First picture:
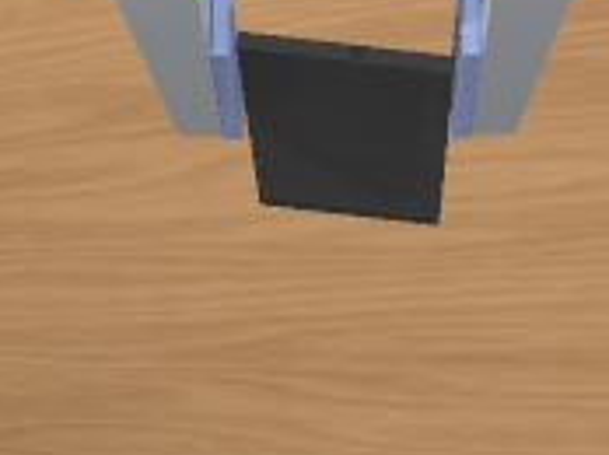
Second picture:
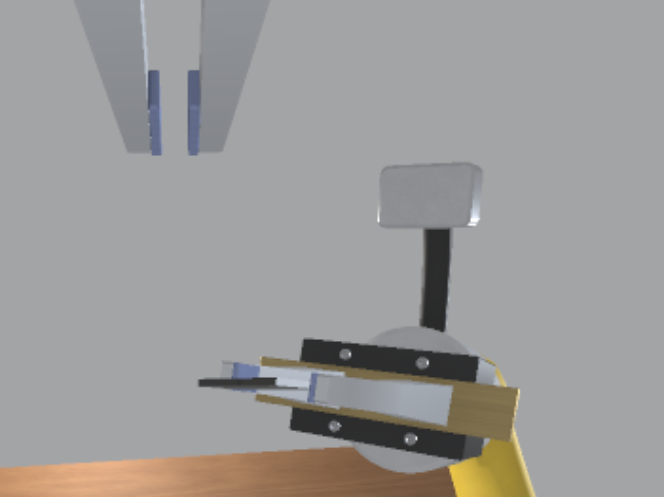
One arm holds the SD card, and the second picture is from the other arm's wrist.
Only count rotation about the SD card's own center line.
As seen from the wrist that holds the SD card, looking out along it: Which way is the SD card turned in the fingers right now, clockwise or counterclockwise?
Clockwise

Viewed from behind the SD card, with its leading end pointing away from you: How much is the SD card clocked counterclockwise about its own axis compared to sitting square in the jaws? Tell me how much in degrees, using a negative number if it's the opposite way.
-8
